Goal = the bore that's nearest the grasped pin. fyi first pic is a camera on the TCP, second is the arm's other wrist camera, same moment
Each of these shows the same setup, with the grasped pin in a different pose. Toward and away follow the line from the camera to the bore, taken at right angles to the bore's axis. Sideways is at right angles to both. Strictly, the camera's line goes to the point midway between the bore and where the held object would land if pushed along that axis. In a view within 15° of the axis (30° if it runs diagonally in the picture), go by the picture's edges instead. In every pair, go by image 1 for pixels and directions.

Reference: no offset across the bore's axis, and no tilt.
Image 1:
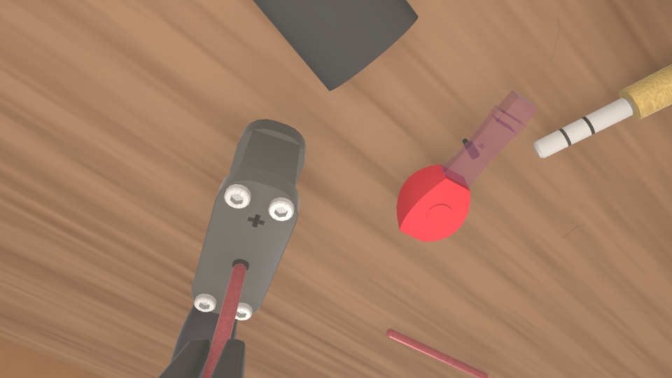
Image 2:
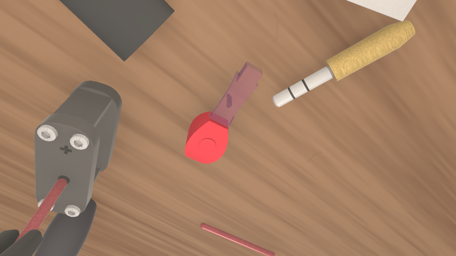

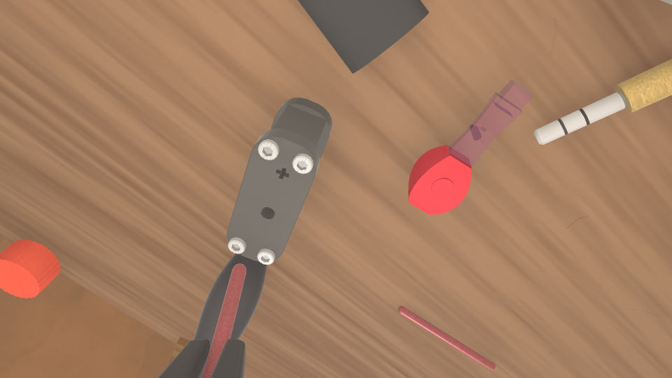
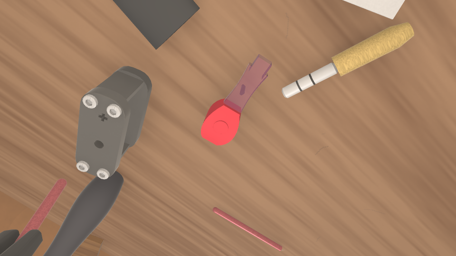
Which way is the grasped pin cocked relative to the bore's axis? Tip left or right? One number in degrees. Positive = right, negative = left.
-8

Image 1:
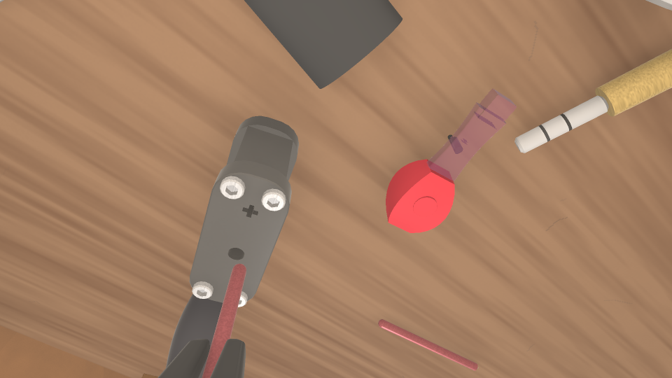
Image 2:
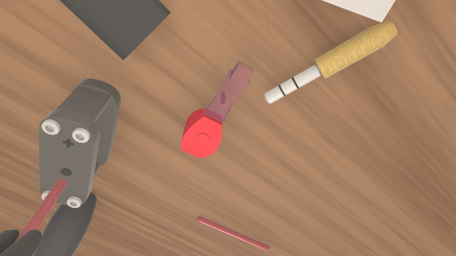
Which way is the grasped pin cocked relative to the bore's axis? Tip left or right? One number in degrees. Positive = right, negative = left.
0
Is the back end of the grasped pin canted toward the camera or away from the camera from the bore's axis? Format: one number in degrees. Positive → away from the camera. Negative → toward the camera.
0

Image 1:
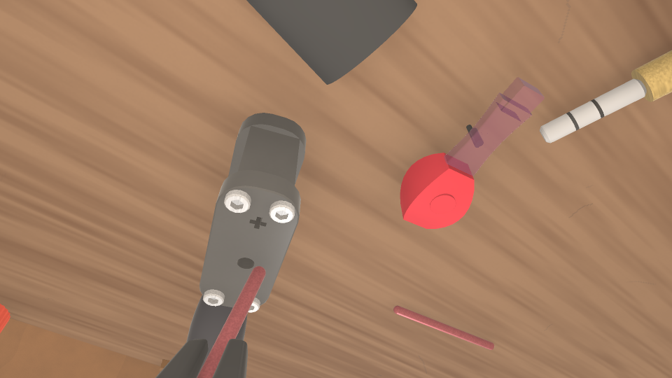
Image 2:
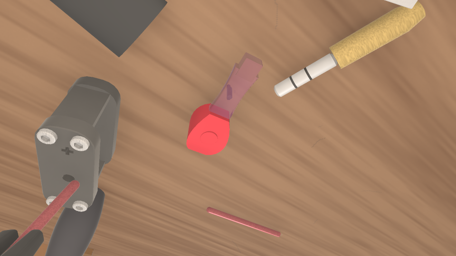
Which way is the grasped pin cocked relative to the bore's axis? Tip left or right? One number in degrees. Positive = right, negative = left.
13
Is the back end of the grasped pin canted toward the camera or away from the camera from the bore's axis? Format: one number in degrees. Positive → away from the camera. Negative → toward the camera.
-4

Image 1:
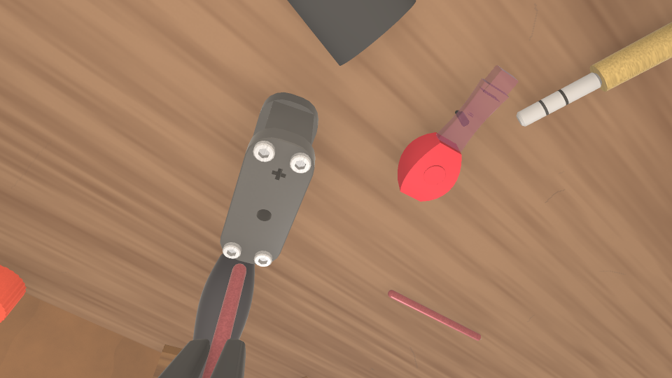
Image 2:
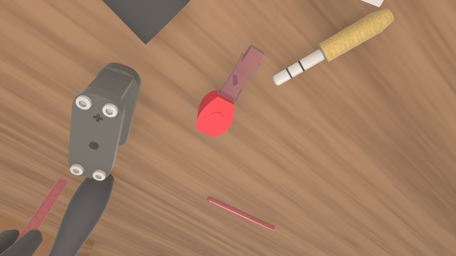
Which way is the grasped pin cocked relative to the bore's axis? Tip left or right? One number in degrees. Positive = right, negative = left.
0
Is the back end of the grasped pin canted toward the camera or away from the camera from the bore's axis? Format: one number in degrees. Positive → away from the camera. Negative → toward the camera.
0

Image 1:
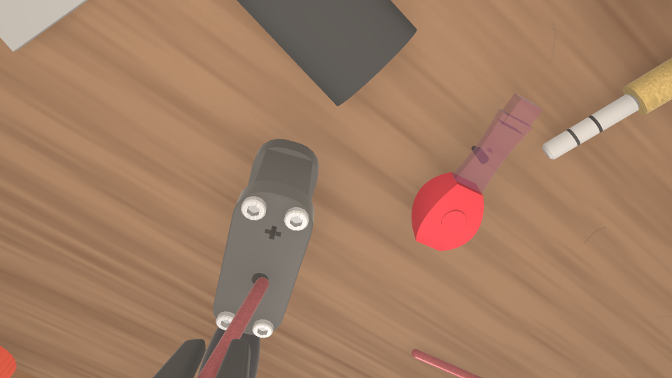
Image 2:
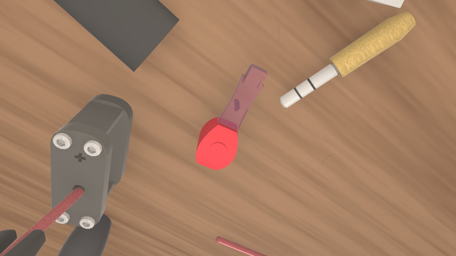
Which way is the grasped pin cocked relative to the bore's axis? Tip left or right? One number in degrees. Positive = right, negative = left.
12
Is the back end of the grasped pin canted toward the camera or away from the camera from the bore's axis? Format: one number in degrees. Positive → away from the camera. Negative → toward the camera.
-2
